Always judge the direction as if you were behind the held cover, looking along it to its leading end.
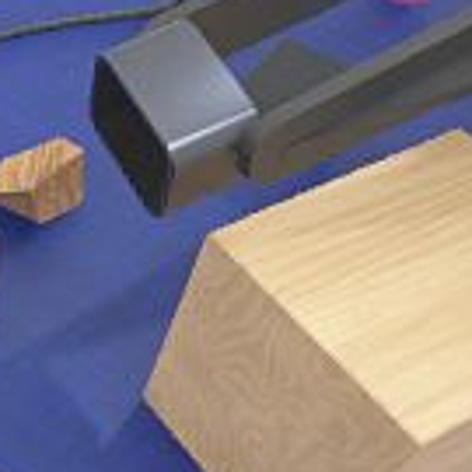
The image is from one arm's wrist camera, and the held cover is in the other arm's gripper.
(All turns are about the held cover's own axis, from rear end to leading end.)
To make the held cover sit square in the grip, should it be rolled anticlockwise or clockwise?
clockwise

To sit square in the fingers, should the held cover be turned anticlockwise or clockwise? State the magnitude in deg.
clockwise, 16°
